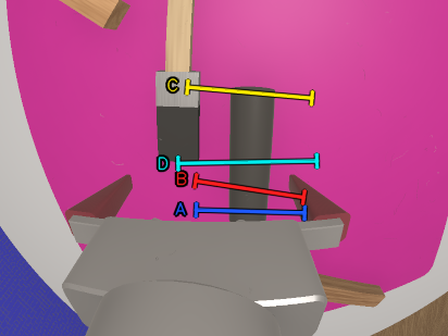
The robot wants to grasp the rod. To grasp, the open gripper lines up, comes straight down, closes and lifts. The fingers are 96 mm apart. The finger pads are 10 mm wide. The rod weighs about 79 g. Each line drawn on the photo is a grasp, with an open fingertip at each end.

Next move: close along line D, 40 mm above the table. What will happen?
The fingers miss it, and close on air.
